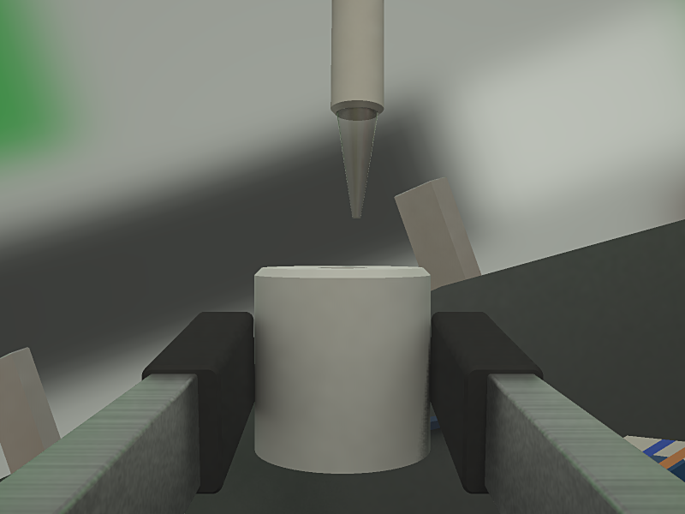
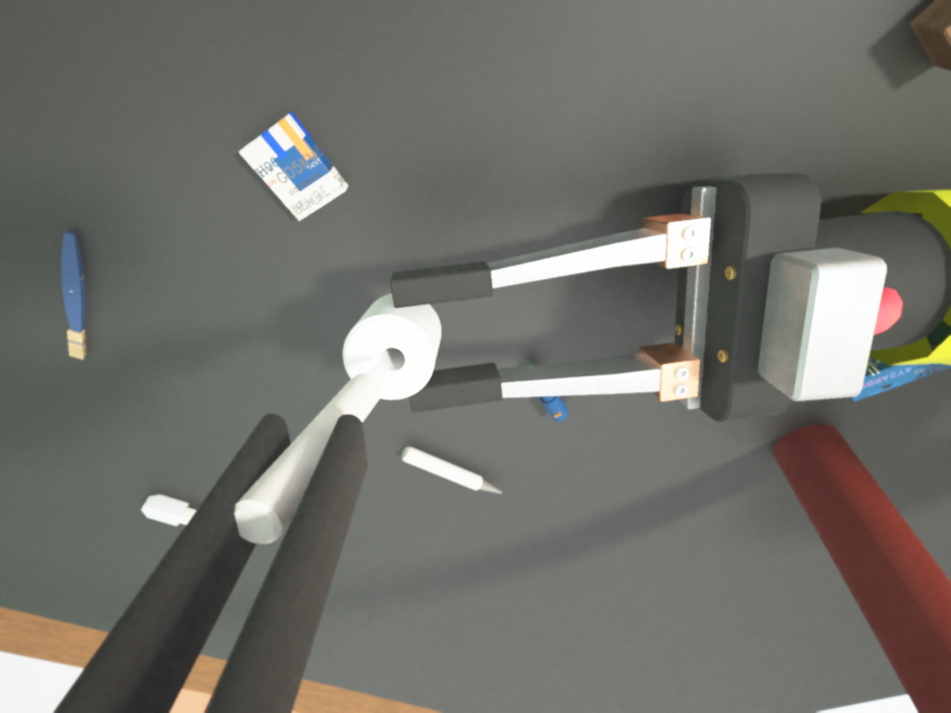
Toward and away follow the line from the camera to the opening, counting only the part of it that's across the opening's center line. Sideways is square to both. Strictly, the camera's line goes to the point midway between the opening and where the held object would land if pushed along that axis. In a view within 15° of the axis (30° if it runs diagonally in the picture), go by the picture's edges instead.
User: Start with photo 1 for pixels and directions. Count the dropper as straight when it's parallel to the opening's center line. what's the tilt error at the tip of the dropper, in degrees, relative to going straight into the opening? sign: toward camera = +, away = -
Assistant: +7°

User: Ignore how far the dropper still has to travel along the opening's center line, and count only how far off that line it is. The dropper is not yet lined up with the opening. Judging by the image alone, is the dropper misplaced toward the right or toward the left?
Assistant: Toward the right
